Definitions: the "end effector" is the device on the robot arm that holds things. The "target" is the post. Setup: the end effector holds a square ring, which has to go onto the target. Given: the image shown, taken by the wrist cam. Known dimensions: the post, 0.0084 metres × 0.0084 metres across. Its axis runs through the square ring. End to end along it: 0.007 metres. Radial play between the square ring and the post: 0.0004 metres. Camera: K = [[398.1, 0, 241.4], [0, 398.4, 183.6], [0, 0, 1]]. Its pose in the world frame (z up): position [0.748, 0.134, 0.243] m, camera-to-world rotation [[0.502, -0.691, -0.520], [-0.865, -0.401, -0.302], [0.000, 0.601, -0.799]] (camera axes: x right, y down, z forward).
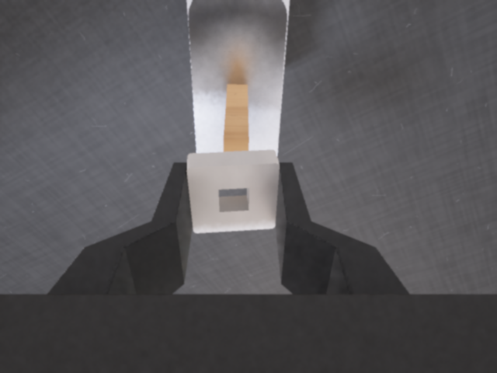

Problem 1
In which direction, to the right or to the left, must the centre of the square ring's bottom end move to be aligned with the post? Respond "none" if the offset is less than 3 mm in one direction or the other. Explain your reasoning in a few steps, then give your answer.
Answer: Leading end at [232, 185], post at [236, 150]
Gap along the axis ≈ 10.4 mm
Pushed straight on, it lands at [233, 166]
Its miss has a component of 2.6 px to the left
Scale that way ≈ 2.98 px/mm
Offset = 2.6 / 2.98 = 0.9 mm
Final answer: none
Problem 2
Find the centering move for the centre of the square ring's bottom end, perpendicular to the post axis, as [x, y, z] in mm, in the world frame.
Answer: [6.1, 2.3, 0.0]
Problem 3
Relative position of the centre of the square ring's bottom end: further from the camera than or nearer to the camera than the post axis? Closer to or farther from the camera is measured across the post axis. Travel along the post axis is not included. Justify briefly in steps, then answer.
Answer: Leading end at [232, 185], post at [236, 150]
Gap along the axis ≈ 10.4 mm
Pushed straight on, it lands at [233, 166]
Its miss has a component of 16.1 px further from the camera
Scale that way ≈ 2.5 px/mm
Offset = 16.1 / 2.5 = 6.4 mm
Final answer: further
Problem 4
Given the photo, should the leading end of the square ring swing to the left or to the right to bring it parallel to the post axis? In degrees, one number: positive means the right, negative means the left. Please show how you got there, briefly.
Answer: Leading end at [232, 185]
10 mm back along its center line: [234, 206]
If it were straight, that would be at [231, 205]
The difference has a component of 2.9 px to the right
At about 3.34 px/mm, that's 2.9 / 3.34 = 0.9 mm
Its rear end leans asin(0.9 / 10) = 5° that way, so its leading end points to the left
Final answer: 5
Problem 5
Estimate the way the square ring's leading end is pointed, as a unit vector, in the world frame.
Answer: [-0.01, 0.10, -1.00]
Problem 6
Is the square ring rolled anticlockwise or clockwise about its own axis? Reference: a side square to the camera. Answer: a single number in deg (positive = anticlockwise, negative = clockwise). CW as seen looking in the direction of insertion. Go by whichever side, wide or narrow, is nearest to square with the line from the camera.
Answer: -4
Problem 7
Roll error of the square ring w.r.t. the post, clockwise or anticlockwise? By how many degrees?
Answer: anticlockwise, 1°
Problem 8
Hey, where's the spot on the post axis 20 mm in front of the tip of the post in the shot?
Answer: [235, 187]
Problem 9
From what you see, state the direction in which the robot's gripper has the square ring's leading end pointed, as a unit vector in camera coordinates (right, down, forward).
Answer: [-0.08, -0.63, 0.77]
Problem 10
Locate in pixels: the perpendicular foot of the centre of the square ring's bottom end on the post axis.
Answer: [235, 168]
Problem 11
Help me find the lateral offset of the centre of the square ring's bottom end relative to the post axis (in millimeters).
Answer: 6.5 mm
